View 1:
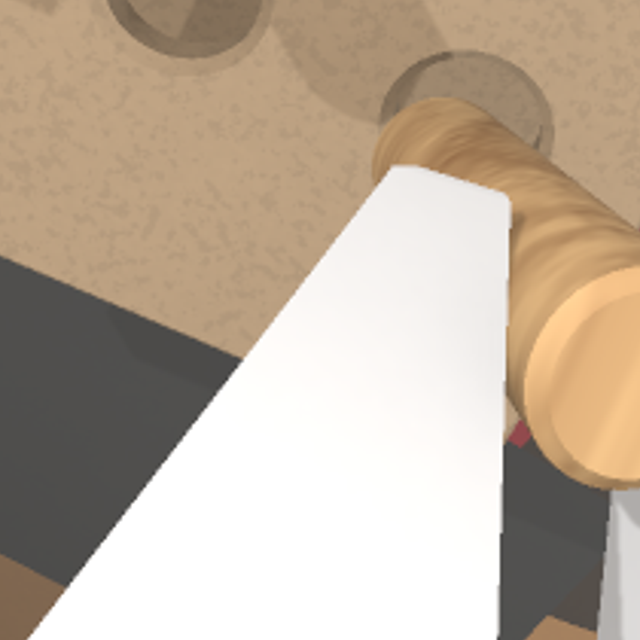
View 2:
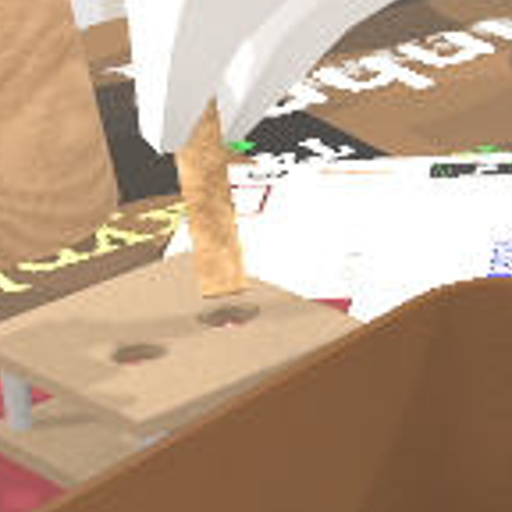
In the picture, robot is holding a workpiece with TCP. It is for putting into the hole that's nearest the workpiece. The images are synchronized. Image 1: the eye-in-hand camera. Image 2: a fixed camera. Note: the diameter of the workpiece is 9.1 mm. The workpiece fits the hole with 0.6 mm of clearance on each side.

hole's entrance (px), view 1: (466, 131)
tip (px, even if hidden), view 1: (439, 162)
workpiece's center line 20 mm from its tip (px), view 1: (511, 240)
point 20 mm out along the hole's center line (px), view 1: (434, 276)
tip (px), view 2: (224, 295)
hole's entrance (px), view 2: (228, 313)
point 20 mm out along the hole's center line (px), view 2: (216, 213)
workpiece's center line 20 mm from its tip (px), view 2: (206, 188)
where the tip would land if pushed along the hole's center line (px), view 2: (227, 316)
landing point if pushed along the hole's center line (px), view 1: (446, 136)

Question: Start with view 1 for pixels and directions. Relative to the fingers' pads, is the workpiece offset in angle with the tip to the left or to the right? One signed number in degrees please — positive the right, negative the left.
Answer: 0.0

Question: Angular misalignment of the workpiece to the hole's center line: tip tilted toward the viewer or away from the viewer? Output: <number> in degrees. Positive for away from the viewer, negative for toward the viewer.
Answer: 16.3

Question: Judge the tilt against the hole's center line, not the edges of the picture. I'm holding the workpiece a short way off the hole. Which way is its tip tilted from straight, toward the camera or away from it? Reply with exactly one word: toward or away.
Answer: away

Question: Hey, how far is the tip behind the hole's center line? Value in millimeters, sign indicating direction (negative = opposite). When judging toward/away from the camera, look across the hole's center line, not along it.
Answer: 1

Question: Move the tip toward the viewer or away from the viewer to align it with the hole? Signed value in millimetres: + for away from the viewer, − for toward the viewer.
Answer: -1

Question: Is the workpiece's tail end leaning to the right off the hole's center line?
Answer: yes
